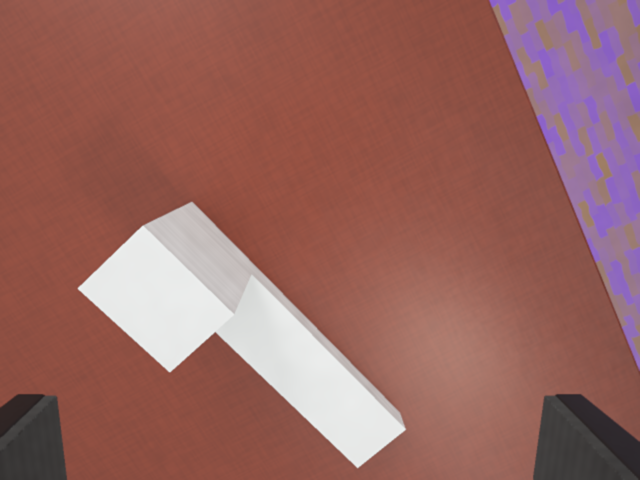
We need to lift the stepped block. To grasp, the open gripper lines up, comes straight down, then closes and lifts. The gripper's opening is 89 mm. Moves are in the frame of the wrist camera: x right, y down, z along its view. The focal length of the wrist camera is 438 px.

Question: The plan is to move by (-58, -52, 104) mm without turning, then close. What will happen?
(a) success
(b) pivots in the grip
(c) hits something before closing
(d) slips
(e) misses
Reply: d

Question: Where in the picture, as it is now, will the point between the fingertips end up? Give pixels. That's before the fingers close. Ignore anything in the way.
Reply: (176, 205)
